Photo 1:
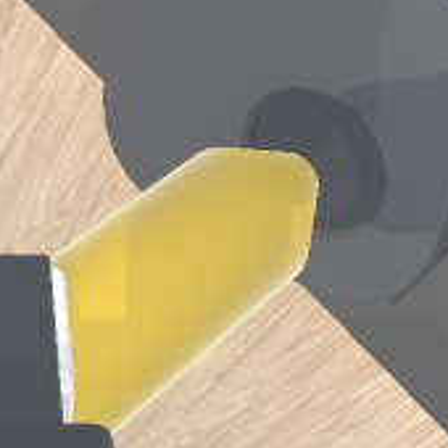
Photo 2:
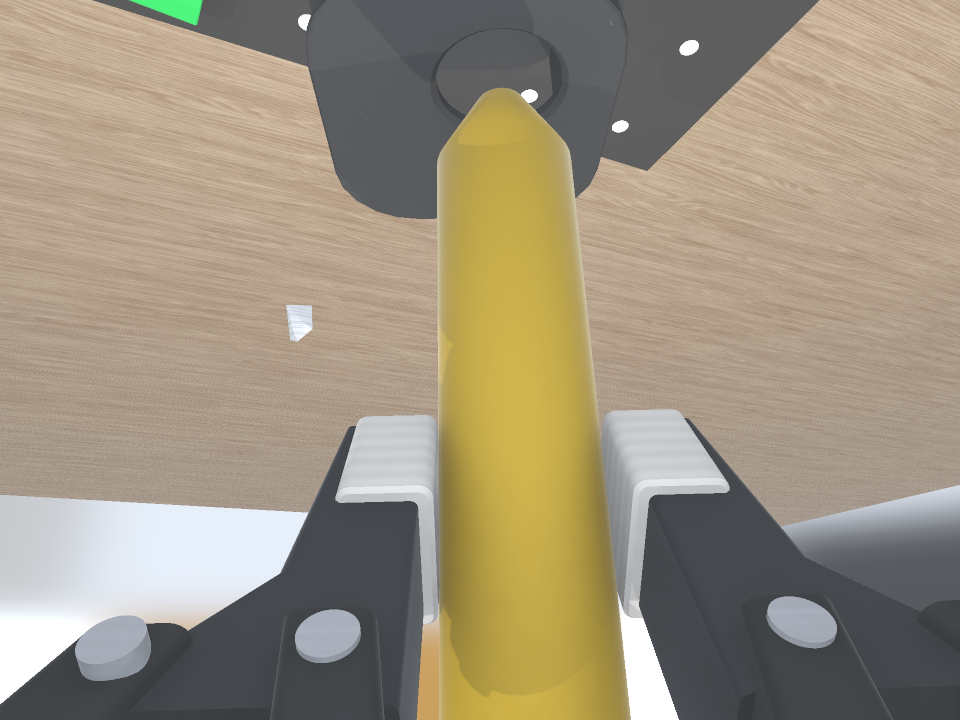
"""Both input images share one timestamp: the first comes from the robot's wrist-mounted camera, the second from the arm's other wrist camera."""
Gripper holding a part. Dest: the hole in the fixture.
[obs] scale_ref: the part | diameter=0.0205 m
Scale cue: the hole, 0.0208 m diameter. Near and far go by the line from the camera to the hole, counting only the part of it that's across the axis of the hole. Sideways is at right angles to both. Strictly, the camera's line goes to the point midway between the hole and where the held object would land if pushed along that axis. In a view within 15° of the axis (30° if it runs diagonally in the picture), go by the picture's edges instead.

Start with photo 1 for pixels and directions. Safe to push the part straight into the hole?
Yes. It's lined up and straight, so guide it straight in.
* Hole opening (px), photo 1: (309,165)
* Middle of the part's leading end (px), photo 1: (292,179)
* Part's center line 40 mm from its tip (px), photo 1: (103,326)
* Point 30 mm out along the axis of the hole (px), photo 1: (177,269)
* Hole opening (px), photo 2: (499,86)
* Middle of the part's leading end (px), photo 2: (500,106)
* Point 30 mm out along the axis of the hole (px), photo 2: (507,241)
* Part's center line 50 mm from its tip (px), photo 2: (516,397)
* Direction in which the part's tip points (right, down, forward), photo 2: [-0.03, -0.91, 0.41]
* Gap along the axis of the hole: 4.2 mm
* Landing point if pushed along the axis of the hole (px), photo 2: (499,86)
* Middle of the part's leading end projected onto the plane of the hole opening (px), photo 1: (309,165)
